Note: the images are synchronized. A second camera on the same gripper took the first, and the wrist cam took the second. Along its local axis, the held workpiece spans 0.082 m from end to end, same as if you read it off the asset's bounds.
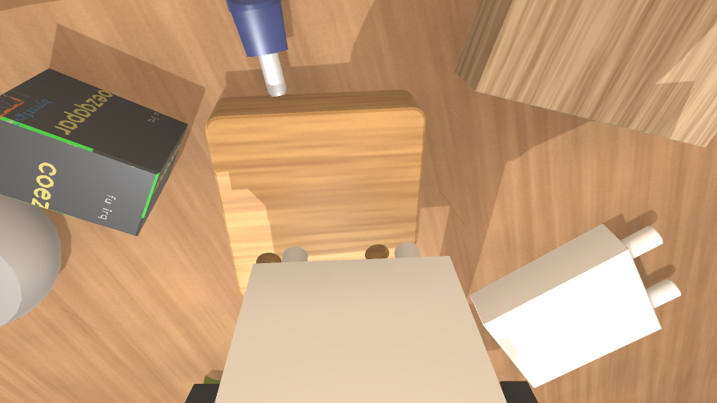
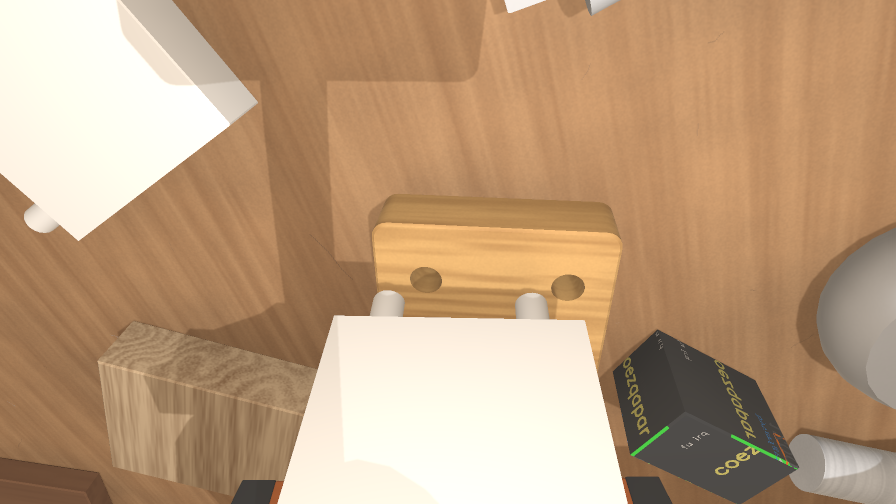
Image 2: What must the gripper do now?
Swing the held workpiece's rear end 4° to the left and 4° toward the viewer, pivoting on its tip. Move the held workpiece 9.7 mm to the right and 4.7 mm toward the viewer. Then guide it straight in.
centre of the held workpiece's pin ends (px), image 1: x=351, y=253
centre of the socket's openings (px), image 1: x=323, y=258
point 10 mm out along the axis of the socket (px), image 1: x=324, y=276
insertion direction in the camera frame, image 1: [-0.11, -0.53, 0.84]
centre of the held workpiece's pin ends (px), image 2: x=459, y=302
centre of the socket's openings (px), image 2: x=496, y=283
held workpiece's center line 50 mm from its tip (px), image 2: x=454, y=467
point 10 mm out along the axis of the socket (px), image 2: x=495, y=306
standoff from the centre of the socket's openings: 3.7 mm
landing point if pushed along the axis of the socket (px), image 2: x=460, y=293
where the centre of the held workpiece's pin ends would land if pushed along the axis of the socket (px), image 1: x=350, y=247
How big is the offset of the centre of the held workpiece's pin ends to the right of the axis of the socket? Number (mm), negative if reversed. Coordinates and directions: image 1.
10.1
